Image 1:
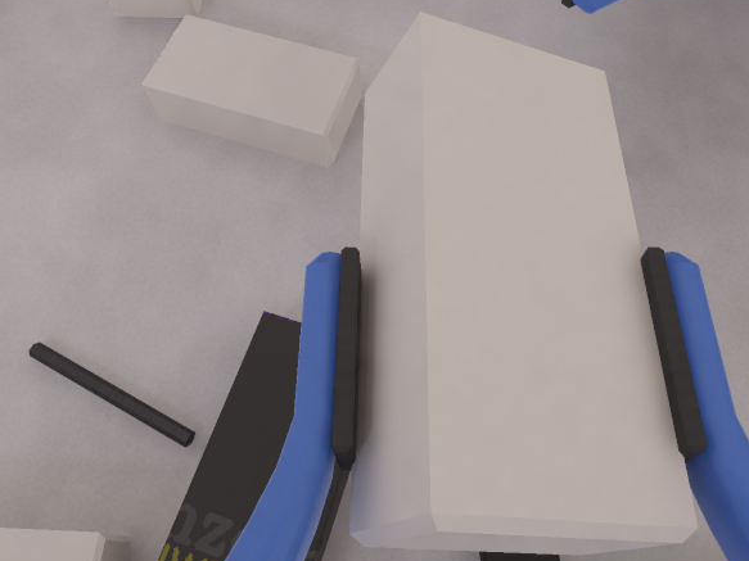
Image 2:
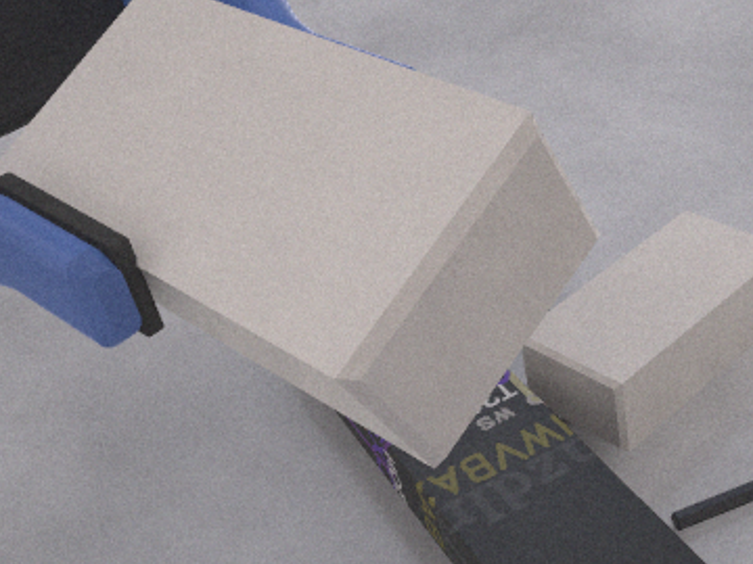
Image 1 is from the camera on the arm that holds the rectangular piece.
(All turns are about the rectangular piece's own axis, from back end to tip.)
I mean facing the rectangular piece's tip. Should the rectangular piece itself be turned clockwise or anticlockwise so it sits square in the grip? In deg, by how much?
clockwise, 24°

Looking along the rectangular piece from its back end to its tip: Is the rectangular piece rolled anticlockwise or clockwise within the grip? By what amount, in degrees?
clockwise, 24°
